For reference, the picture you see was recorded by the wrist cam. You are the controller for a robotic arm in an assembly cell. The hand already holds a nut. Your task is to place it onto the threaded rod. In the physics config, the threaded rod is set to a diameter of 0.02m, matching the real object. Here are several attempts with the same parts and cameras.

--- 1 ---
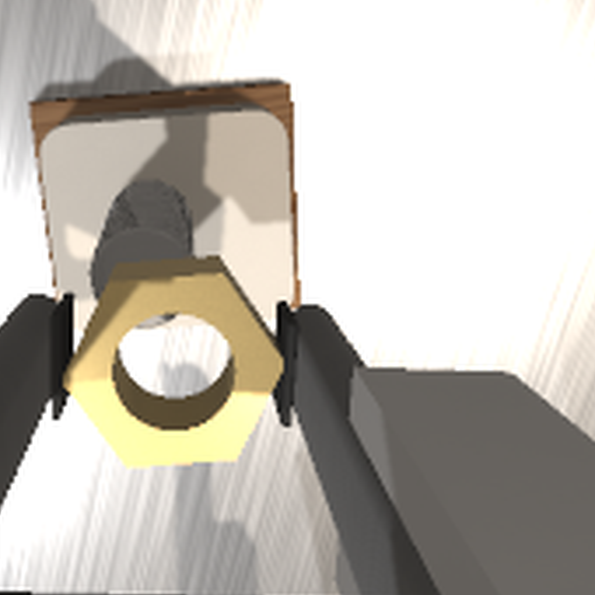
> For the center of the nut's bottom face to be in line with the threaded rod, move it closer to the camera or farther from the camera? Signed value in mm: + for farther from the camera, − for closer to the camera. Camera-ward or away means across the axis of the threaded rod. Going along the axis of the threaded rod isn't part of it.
-11.1
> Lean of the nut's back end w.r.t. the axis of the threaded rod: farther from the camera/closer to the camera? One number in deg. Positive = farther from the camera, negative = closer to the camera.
-5
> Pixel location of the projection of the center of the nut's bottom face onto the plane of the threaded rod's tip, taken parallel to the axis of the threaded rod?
(174, 337)
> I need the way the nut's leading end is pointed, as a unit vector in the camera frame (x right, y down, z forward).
[-0.04, -0.23, 0.97]

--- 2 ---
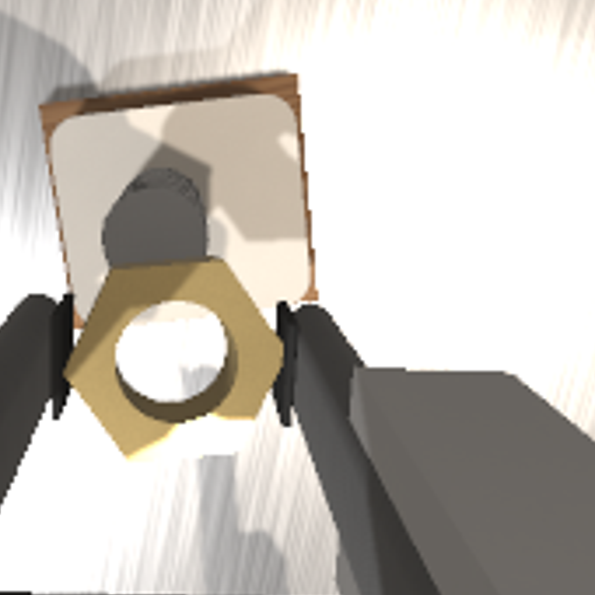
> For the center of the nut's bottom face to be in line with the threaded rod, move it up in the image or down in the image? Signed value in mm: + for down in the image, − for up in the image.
-19.1
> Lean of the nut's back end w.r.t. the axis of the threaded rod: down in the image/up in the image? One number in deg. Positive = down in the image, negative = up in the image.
-7
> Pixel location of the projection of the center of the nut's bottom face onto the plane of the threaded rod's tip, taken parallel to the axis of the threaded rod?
(170, 343)
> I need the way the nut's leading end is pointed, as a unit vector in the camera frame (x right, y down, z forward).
[-0.11, -0.11, 0.99]

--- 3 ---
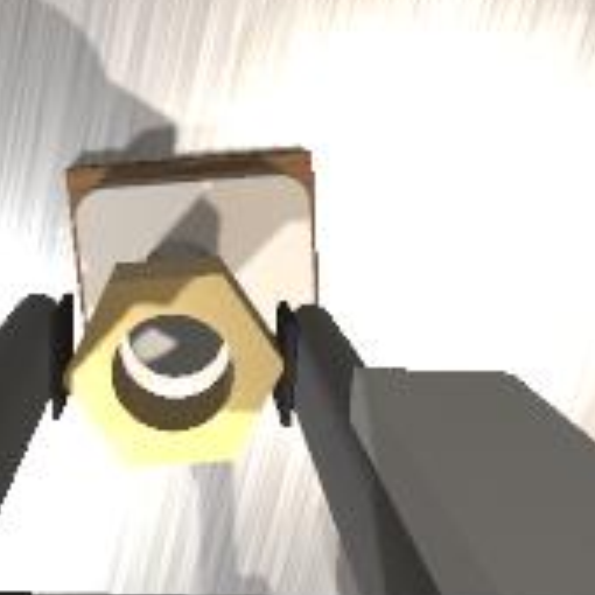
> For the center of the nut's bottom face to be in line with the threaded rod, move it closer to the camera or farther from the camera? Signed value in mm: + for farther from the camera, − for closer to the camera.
0.1
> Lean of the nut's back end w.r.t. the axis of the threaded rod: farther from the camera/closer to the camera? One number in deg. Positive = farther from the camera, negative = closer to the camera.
0
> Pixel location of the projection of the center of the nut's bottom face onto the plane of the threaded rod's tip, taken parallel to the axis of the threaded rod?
(176, 330)
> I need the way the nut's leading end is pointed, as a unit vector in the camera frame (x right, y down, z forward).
[-0.02, -0.24, 0.97]

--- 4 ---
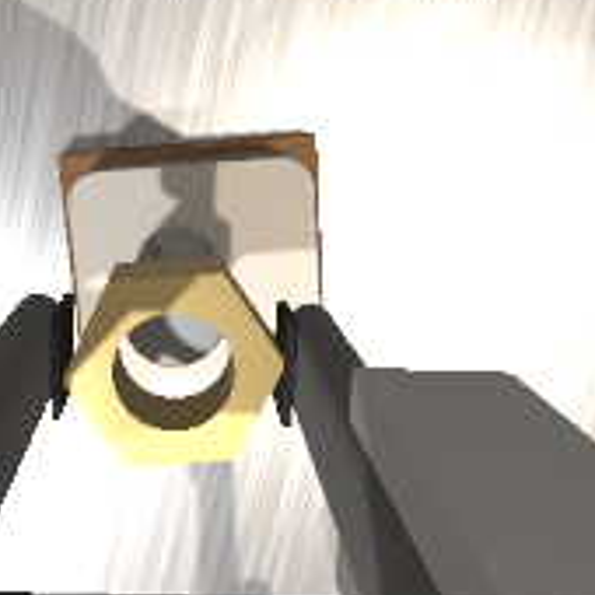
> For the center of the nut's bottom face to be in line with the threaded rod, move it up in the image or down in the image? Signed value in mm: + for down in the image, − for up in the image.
-5.3
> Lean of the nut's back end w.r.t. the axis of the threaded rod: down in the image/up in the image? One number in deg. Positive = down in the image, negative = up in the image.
0
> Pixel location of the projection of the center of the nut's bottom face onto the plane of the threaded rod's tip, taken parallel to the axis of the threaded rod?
(175, 344)
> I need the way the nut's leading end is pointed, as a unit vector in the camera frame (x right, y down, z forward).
[-0.04, -0.23, 0.97]

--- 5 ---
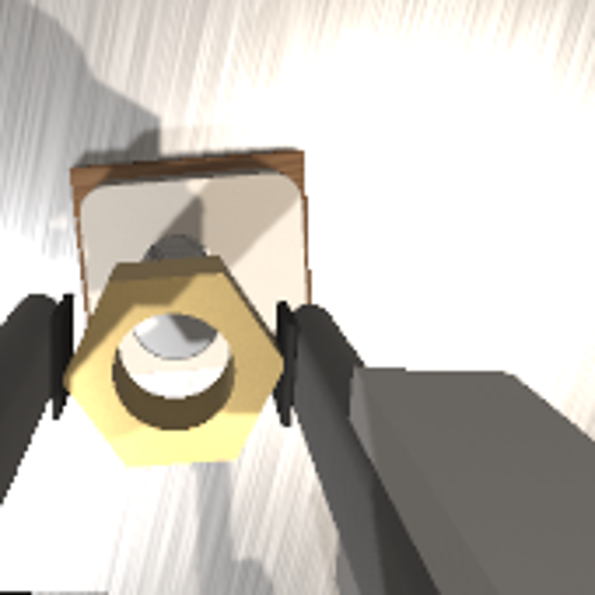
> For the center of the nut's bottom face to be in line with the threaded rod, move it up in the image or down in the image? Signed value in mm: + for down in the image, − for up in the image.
0.0
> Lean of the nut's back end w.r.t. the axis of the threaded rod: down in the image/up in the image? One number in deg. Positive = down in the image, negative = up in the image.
0
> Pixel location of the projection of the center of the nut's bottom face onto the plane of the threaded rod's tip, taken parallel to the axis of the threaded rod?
(176, 316)
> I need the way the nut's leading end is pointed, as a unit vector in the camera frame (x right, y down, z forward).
[-0.04, -0.23, 0.97]

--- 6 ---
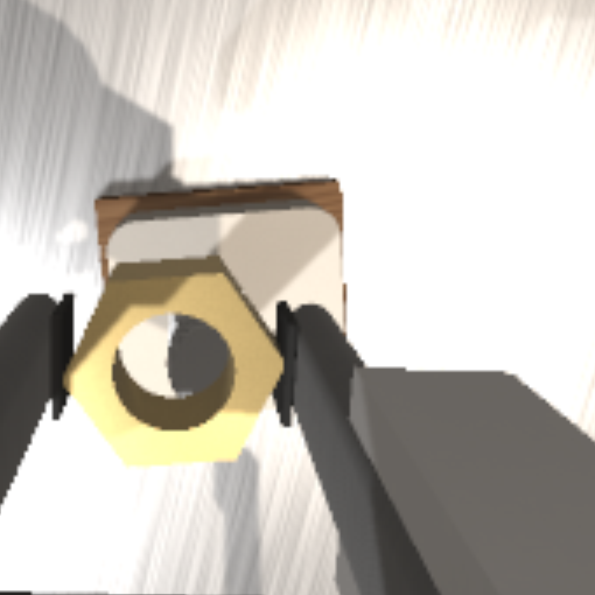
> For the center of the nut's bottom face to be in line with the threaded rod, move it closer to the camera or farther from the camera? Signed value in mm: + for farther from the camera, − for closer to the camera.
7.6
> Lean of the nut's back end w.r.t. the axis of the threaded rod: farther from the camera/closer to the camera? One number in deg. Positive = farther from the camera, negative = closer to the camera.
0
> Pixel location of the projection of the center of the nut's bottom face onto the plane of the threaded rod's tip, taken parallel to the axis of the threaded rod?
(175, 334)
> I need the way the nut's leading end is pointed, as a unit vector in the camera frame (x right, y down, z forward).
[-0.04, -0.23, 0.97]

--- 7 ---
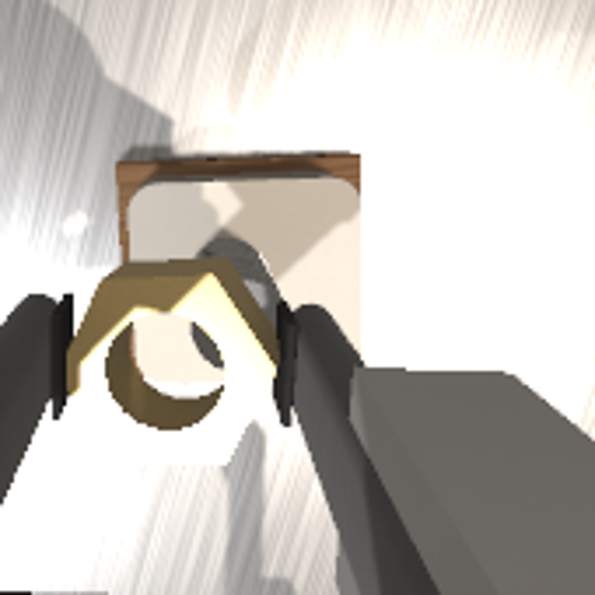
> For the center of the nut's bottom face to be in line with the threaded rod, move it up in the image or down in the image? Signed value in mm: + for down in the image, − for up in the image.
-1.0
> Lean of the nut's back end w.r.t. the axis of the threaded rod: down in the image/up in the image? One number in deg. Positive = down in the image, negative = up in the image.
0
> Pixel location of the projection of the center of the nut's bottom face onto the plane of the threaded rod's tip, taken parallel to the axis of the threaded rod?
(183, 331)
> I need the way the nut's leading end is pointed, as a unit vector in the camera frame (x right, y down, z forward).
[0.15, -0.23, 0.96]

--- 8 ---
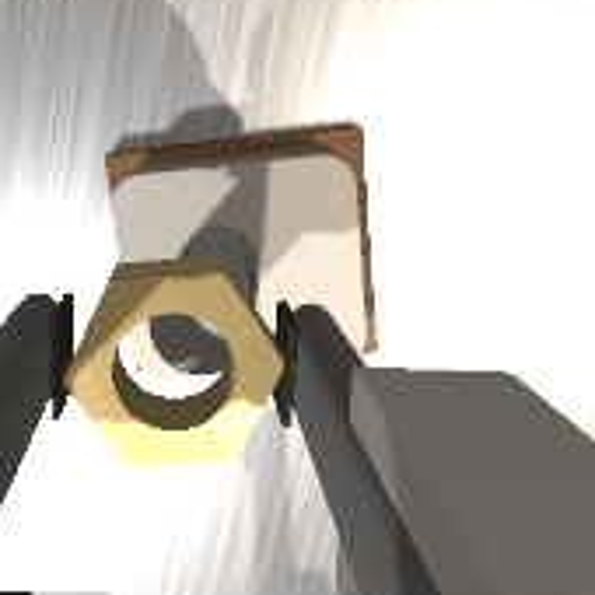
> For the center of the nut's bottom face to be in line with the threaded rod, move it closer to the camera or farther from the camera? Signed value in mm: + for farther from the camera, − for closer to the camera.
-4.1
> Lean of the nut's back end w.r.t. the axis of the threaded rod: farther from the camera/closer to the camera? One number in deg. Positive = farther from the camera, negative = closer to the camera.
-4
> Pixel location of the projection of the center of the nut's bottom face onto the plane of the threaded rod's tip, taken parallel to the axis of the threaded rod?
(176, 341)
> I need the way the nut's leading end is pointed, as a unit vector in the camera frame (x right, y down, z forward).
[-0.04, -0.23, 0.97]
